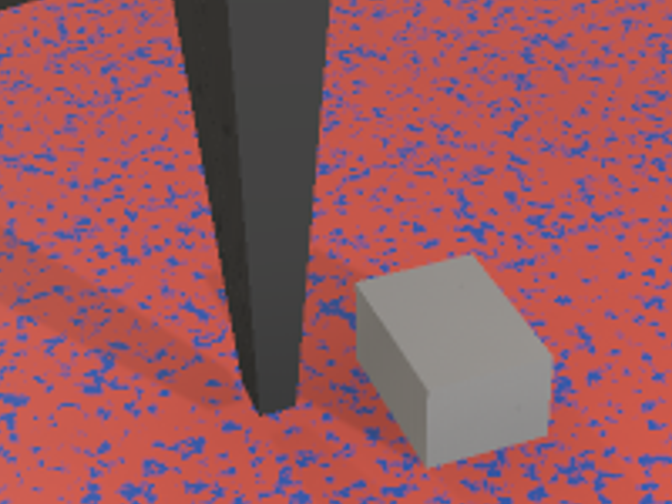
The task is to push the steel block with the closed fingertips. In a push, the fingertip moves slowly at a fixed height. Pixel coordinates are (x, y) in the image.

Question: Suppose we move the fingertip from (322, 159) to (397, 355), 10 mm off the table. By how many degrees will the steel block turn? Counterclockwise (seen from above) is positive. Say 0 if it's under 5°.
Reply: 26
